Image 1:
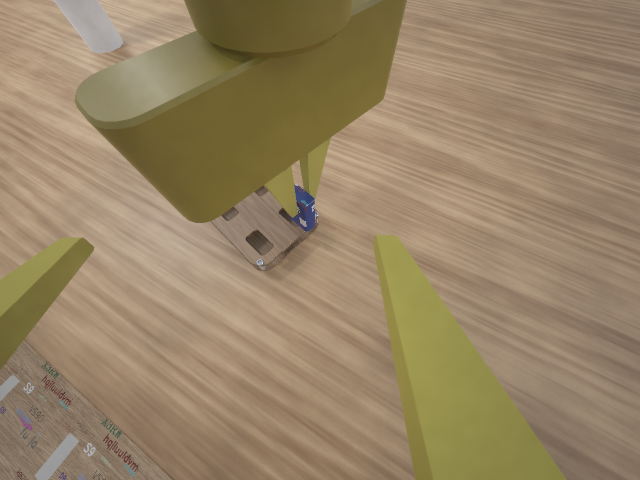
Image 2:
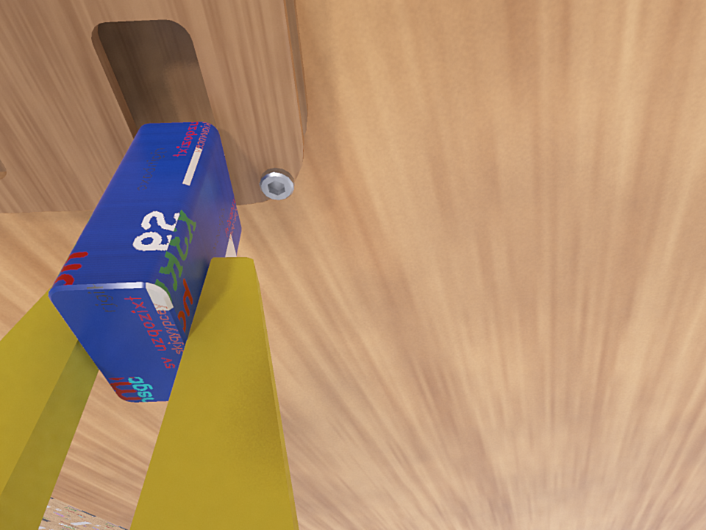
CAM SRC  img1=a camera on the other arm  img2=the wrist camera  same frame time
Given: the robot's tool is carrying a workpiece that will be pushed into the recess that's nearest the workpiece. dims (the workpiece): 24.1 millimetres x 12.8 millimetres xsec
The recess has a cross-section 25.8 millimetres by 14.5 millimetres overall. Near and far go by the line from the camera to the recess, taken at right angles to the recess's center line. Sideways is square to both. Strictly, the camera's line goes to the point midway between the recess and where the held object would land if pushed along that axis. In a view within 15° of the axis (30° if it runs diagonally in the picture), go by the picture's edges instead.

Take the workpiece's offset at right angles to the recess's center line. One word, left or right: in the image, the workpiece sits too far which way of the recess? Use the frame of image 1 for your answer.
right

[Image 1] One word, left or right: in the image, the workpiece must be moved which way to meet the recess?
left

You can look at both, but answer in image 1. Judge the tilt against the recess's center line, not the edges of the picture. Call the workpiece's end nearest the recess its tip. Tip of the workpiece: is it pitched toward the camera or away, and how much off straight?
Toward, 2.9°

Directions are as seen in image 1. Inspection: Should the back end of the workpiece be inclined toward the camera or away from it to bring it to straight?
The back end should be inclined 2.9° toward the camera.

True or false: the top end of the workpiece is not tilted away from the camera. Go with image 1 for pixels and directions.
False

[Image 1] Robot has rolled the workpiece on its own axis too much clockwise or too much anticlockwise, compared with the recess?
clockwise

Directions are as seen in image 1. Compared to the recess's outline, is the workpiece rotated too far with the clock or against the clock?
with

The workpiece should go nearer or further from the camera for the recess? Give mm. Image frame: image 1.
Further, 10 mm.

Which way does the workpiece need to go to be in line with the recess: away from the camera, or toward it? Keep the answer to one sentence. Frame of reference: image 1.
It needs to go away from the camera.
